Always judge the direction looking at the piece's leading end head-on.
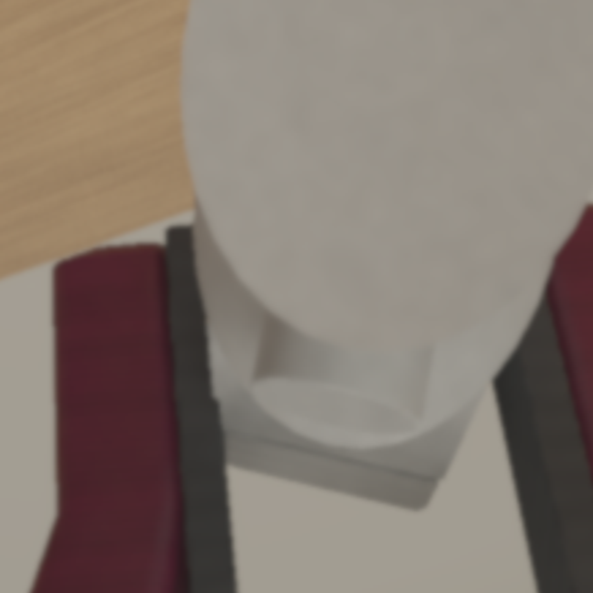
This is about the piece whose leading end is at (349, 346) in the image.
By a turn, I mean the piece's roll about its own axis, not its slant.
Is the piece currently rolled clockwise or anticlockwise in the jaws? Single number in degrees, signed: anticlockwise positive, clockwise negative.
18
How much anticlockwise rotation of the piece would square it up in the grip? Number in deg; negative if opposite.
-18
